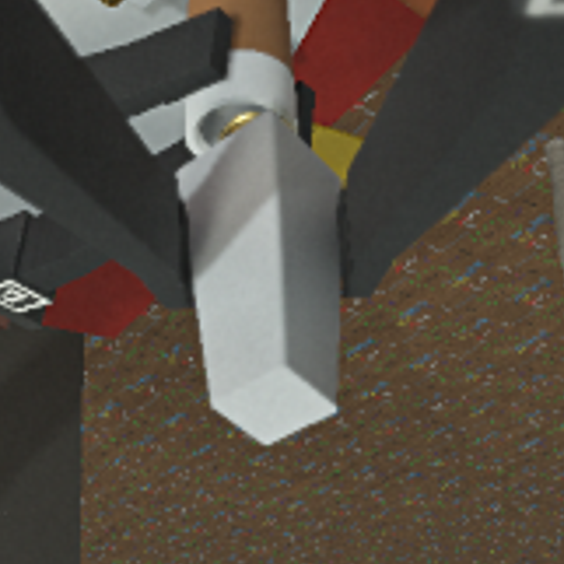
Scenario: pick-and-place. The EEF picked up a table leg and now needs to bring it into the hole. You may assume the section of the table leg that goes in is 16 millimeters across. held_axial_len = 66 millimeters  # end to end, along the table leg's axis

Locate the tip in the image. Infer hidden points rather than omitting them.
(257, 142)
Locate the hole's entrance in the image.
(241, 134)
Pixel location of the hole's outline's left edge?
(200, 135)
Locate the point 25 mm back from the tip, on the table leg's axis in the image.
(263, 225)
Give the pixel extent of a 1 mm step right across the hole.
5.0
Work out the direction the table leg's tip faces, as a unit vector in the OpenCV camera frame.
[0.04, -0.67, 0.74]
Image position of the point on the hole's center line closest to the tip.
(241, 142)
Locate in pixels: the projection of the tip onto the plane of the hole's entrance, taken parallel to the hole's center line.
(257, 134)
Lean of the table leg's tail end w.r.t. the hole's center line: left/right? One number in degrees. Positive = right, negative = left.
+1
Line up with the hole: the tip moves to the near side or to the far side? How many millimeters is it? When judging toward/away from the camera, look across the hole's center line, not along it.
0.0 mm
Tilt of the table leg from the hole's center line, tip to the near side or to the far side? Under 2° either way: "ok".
Far side
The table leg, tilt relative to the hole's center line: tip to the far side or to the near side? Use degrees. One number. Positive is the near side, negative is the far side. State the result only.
-13
